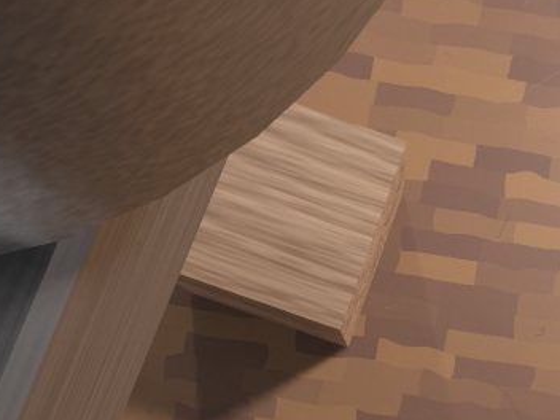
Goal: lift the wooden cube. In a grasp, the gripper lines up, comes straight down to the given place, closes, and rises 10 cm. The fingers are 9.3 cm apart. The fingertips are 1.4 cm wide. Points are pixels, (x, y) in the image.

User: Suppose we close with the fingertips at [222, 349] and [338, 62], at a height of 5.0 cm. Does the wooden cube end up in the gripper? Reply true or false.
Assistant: true
